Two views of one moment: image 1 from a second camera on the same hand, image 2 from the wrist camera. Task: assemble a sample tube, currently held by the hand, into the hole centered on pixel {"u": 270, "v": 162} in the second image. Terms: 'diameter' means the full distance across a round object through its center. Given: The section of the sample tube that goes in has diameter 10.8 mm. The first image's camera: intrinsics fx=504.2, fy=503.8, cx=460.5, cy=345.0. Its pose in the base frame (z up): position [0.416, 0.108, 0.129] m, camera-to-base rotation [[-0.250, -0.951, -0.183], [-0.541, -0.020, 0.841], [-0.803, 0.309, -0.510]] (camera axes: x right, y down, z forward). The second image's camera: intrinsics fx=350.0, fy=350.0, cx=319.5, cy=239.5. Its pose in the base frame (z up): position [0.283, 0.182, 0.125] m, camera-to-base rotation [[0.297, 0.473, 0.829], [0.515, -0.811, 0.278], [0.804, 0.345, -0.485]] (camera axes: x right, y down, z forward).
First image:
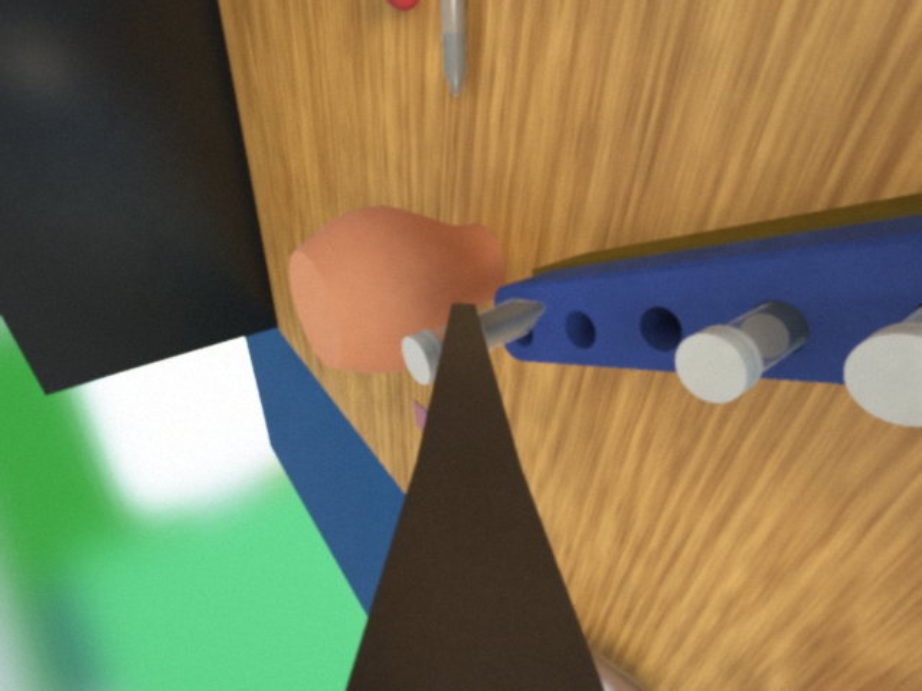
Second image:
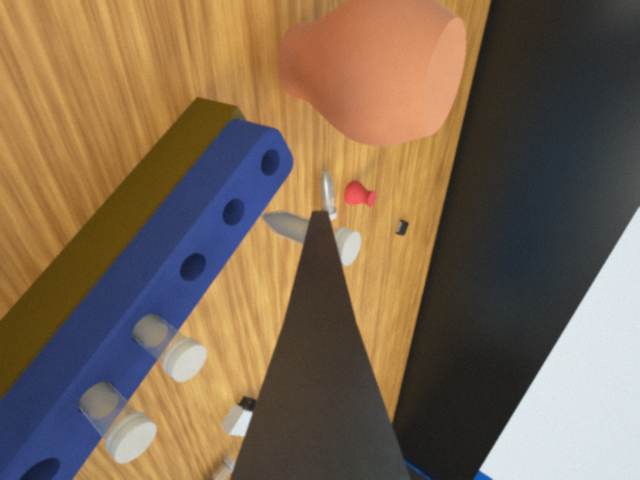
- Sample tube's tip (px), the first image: (542, 306)
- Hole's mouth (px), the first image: (520, 330)
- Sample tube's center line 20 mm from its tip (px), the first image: (489, 329)
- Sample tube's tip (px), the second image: (263, 216)
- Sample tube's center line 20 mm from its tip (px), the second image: (300, 229)
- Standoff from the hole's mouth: 6.1 mm
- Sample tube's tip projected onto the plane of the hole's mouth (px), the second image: (253, 211)
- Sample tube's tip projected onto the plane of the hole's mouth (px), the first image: (557, 300)
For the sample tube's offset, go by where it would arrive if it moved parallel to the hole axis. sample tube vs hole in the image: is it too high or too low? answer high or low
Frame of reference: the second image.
low
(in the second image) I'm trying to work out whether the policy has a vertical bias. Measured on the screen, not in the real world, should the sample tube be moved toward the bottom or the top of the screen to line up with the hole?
Top
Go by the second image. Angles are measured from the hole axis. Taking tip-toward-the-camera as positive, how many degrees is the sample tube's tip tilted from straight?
-2 degrees
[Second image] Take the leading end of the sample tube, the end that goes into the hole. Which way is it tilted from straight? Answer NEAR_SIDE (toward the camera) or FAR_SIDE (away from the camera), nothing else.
FAR_SIDE
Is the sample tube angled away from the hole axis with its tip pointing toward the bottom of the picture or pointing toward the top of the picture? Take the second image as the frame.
Down
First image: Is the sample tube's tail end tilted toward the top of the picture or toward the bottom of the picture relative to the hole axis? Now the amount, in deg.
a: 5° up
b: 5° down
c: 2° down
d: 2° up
c
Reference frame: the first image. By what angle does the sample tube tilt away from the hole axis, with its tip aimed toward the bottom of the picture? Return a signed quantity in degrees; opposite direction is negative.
-2
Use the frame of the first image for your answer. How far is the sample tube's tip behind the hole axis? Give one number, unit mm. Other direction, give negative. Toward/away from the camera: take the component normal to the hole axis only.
-21.7
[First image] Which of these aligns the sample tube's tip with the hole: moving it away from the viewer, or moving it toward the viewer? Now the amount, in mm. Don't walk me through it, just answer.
21.7 mm away
